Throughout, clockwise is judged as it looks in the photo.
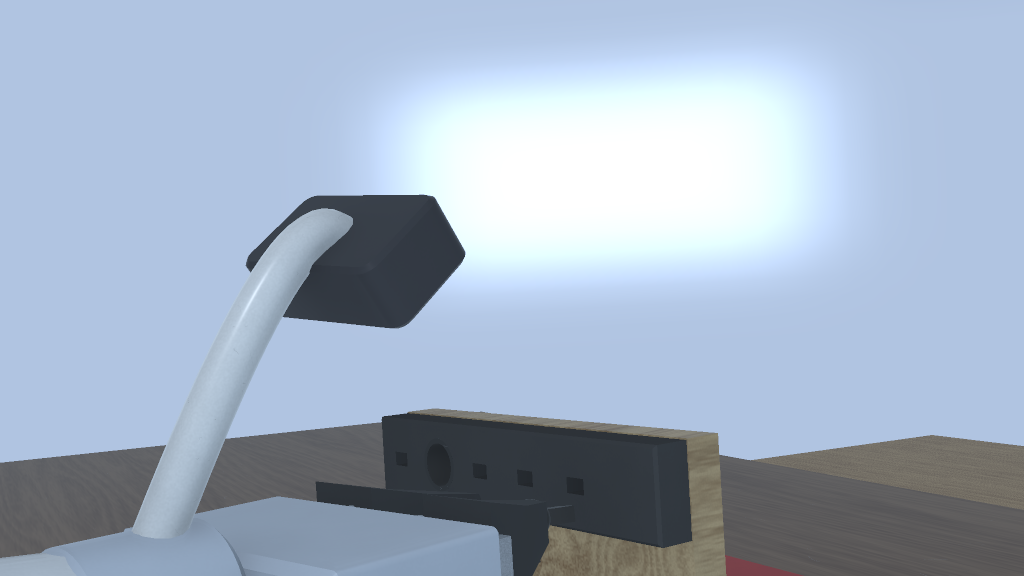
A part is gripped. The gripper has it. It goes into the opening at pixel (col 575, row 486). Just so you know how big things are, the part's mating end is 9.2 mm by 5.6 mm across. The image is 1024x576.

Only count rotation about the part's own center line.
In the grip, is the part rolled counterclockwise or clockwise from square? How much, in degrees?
8.3° counterclockwise
